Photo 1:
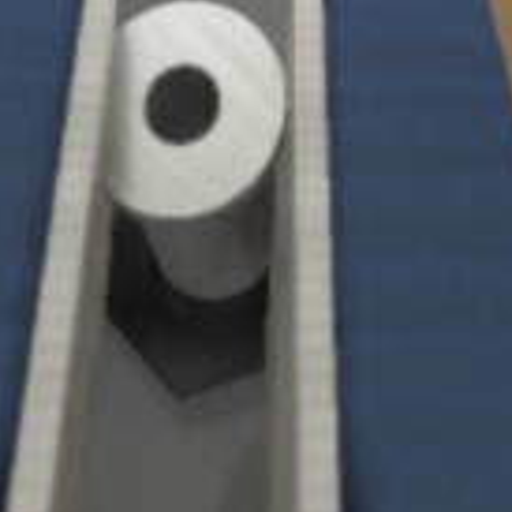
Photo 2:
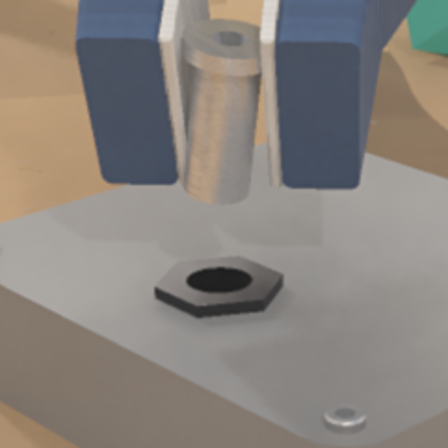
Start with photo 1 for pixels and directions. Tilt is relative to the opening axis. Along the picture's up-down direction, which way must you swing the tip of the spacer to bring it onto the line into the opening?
Upward

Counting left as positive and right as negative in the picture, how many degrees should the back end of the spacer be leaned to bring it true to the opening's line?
-7°

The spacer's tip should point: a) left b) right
a

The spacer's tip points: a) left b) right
b
